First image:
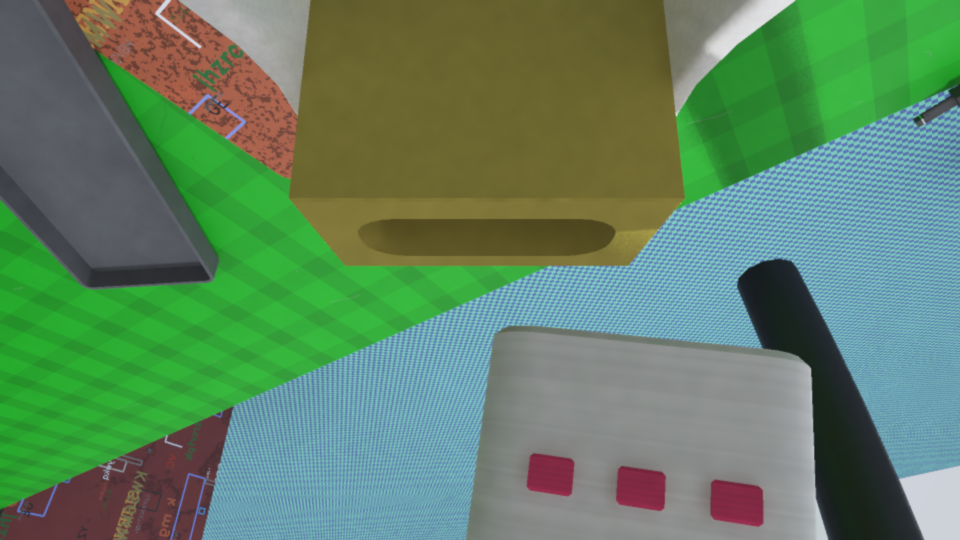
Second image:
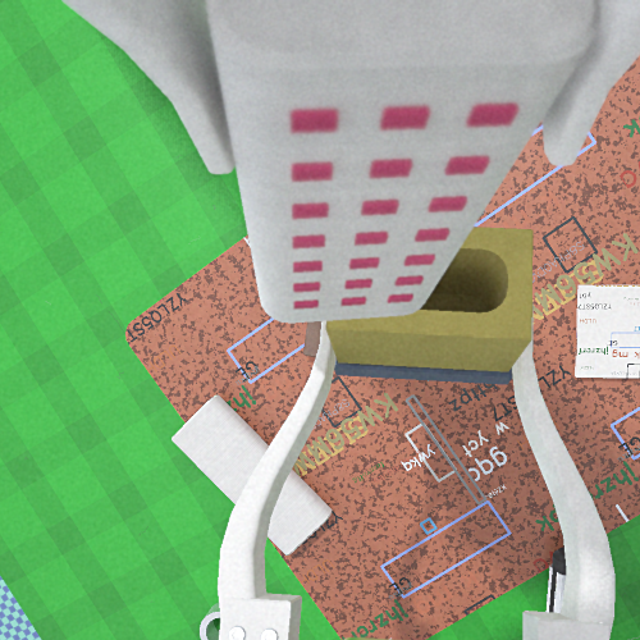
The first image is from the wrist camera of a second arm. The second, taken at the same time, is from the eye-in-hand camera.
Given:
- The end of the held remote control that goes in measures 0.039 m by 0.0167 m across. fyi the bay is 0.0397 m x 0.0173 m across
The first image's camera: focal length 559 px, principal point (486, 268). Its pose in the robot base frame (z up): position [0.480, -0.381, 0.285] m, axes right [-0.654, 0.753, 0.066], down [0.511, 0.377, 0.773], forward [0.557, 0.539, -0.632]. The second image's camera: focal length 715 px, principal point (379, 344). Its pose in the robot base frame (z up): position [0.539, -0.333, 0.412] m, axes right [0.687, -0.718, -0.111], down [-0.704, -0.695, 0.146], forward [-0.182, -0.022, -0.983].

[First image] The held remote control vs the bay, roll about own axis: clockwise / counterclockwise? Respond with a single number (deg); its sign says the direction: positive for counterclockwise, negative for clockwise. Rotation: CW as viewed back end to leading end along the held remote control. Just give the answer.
9
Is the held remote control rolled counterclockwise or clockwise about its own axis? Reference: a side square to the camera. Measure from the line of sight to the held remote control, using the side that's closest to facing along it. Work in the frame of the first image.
clockwise
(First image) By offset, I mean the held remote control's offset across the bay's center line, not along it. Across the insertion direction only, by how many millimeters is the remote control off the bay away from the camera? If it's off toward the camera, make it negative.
-7 mm
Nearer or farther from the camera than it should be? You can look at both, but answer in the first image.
nearer
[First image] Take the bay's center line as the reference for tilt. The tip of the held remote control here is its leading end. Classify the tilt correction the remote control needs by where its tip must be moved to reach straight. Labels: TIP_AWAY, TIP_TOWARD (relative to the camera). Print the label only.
TIP_TOWARD
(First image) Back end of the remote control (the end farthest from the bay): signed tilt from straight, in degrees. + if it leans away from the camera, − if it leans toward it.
-2°
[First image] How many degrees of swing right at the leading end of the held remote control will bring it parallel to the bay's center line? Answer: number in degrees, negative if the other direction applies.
-8
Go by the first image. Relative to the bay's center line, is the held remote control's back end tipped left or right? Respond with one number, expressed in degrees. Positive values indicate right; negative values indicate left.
-8
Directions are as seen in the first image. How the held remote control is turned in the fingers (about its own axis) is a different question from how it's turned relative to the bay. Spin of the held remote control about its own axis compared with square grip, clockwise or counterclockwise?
counterclockwise
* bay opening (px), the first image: (486, 239)
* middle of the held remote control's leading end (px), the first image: (641, 348)
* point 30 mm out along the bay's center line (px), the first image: (486, 438)
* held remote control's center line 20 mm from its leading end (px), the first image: (632, 511)
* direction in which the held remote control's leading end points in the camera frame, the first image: [0.14, -0.94, 0.30]
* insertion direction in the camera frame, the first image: [0.00, -0.96, 0.29]
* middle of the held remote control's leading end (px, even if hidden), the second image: (344, 285)
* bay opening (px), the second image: (430, 278)
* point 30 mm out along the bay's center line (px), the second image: (437, 232)
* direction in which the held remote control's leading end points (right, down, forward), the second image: [-0.11, 0.22, 0.97]
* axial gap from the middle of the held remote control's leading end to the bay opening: 19 mm
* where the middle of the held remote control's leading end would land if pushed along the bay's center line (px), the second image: (349, 308)
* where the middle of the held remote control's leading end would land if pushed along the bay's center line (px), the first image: (630, 216)
